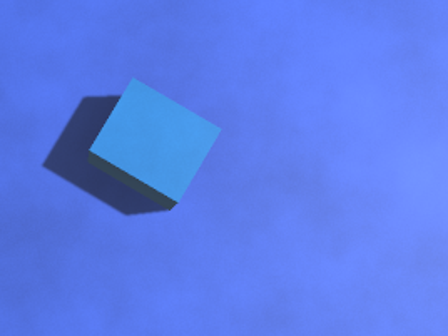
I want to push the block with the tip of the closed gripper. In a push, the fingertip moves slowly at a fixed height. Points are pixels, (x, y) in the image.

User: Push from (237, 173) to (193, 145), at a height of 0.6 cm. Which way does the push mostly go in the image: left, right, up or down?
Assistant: left

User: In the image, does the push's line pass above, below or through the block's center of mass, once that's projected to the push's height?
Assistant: Above it

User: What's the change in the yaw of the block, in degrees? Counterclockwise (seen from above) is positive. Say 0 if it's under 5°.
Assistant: 9
